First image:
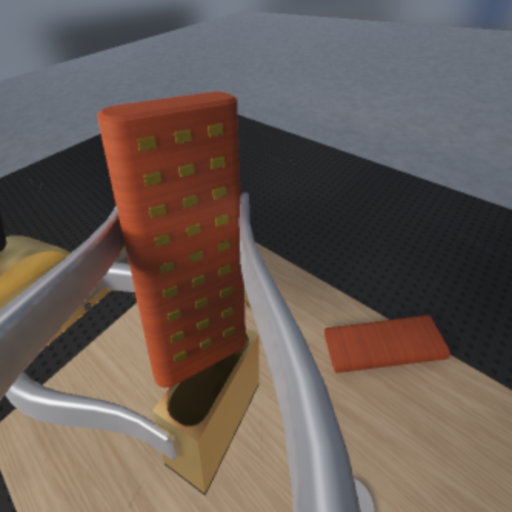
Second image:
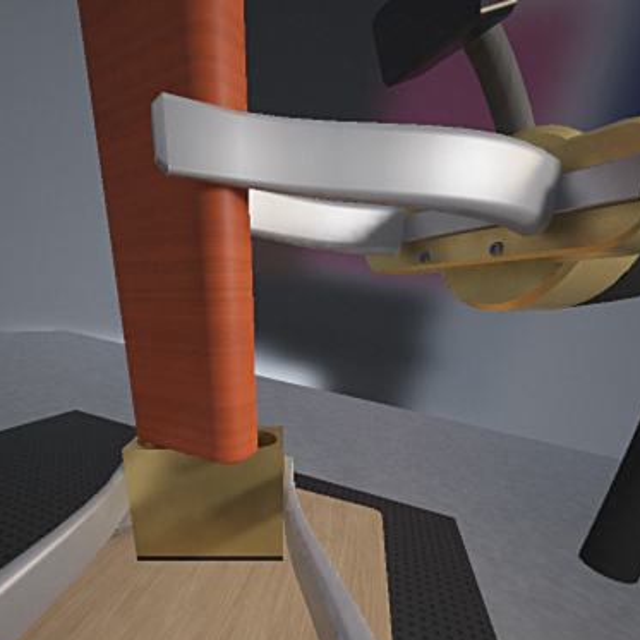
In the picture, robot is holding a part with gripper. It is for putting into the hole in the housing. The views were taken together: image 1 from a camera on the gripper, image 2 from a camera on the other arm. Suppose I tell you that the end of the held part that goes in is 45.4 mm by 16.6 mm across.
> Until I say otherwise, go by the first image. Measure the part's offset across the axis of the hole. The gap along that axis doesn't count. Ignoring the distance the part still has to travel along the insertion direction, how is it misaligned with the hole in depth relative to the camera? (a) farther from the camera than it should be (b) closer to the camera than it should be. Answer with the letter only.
a
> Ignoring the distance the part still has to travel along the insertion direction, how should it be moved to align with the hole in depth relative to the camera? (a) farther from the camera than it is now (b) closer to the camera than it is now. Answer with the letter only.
b
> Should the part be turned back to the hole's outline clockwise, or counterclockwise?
counterclockwise
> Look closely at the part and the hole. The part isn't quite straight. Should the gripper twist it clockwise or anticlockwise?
anticlockwise
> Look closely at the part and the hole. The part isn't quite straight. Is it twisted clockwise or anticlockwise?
clockwise
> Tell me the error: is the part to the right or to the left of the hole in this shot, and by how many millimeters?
To the left, 3.8 millimeters
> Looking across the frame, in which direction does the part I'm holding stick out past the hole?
To the left.
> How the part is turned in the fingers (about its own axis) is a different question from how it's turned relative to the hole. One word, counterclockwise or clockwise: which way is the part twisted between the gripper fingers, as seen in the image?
counterclockwise
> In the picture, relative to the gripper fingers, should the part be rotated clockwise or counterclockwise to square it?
It should be rotated clockwise.
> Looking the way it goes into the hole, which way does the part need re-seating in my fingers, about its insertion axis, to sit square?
Clockwise
